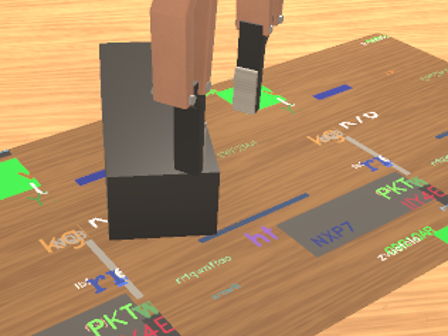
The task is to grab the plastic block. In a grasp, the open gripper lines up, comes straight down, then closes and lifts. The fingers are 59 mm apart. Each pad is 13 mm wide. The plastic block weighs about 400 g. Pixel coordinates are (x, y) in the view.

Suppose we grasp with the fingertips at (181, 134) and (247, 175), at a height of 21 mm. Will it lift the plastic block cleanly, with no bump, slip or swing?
No.
